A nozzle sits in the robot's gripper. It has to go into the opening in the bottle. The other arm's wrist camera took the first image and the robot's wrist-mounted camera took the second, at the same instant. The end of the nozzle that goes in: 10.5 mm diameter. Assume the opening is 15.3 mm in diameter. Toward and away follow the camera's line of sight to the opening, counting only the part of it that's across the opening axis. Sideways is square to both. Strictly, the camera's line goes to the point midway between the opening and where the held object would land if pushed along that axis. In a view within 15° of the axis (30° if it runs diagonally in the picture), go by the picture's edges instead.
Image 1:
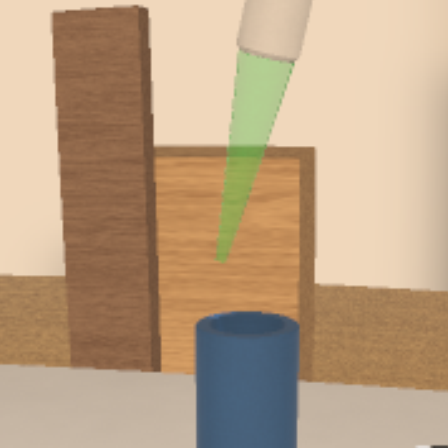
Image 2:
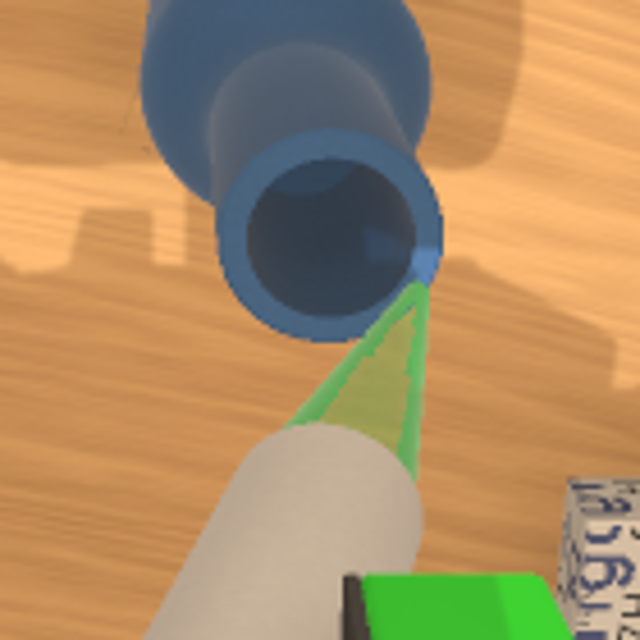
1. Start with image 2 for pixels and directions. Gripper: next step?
Tilt the nozzle's tail end 14° to the right and 6° away from the viewer, pivoting on its tip. Move the nozzle 6 mm to the left and 3 mm toward the viewer. Then push it straight in.
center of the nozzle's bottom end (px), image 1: x=220, y=260
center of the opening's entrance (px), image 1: x=247, y=323
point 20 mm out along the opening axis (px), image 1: x=246, y=221
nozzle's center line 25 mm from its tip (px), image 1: x=248, y=138
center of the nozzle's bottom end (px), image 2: x=417, y=293
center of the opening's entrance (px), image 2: x=331, y=239
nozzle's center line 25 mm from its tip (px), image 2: x=370, y=406
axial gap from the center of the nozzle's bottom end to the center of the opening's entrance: 12 mm
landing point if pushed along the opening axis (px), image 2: x=400, y=250
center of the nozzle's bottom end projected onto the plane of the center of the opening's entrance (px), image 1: x=221, y=318
